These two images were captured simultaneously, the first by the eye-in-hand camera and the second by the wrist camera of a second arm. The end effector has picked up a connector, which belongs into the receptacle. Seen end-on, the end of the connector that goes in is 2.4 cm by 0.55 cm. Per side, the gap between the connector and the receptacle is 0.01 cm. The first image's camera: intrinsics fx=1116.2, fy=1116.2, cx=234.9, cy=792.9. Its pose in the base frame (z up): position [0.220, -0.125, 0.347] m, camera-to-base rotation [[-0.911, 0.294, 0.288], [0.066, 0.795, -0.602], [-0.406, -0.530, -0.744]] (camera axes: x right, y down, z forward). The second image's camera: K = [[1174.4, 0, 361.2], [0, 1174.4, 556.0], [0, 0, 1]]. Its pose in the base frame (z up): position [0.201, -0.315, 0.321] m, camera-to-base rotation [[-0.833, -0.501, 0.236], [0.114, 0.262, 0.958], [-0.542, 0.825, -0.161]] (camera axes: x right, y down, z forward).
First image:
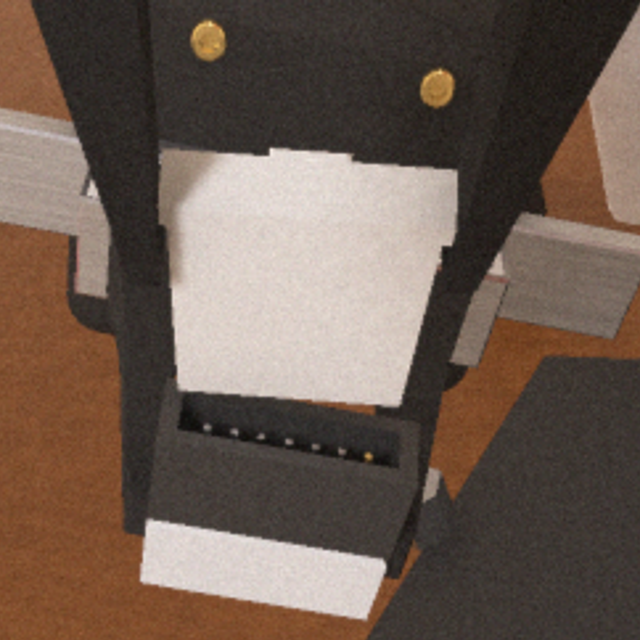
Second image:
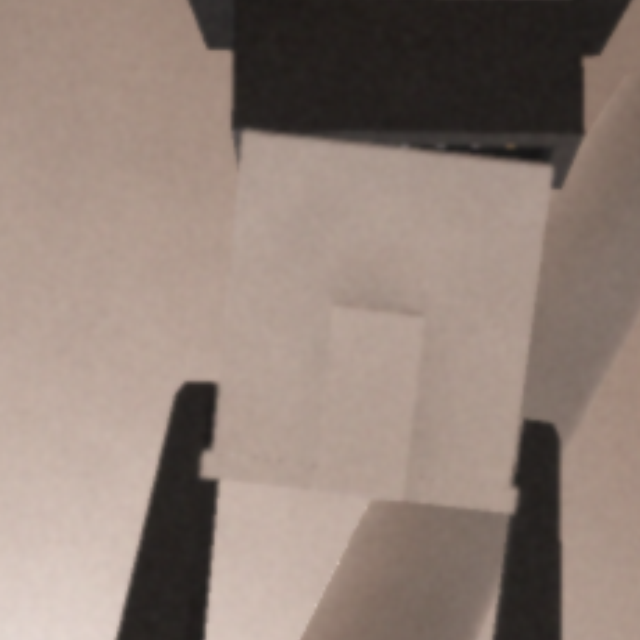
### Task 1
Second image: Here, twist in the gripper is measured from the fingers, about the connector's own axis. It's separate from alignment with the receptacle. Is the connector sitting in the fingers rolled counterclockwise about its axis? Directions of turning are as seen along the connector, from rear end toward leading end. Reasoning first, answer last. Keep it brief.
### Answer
Across its leading end, its midline runs from (247, 135) to (549, 169)
Square in the fingers, that would run from (248, 137) to (550, 168)
So it's rolled about 3° clockwise
=> no
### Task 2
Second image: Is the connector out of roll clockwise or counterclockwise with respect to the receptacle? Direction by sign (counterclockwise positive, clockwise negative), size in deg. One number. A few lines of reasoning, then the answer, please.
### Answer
Across its leading end, its midline runs from (247, 135) to (549, 169)
Matched to the receptacle, that would run from (246, 134) to (548, 170)
So it's rolled about 2° counterclockwise
=> 2
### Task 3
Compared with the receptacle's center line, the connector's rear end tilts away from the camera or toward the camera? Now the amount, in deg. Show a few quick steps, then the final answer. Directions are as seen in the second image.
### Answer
If it were straight, the connector would be seen about 63° from end-on
It's seen about 80° from end-on
Its rear end leans 80 - 63 = 17° away from the camera, so its leading end points toward the camera
=> away, 17°
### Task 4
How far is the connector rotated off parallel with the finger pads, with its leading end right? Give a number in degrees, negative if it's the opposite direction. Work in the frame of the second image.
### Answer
0
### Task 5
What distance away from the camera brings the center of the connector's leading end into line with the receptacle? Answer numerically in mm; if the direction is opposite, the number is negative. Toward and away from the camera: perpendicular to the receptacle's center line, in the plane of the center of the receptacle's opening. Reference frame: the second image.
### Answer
5.8
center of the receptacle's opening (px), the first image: (291, 431)
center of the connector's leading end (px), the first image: (290, 377)
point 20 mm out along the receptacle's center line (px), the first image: (331, 264)
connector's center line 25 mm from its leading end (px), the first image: (306, 207)
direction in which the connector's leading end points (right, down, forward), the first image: [-0.01, 0.23, 0.97]
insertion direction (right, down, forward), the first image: [-0.14, 0.49, 0.86]
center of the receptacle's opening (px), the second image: (405, 160)
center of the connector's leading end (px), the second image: (398, 152)
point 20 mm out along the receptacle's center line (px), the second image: (405, 391)
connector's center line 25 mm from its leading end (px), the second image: (362, 466)
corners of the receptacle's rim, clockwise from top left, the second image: (258, 142), (554, 146), (542, 178), (262, 173)
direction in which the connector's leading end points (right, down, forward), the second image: [0.11, -0.98, -0.16]
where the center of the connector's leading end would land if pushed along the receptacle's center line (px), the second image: (398, 126)
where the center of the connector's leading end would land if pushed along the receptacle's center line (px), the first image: (286, 393)
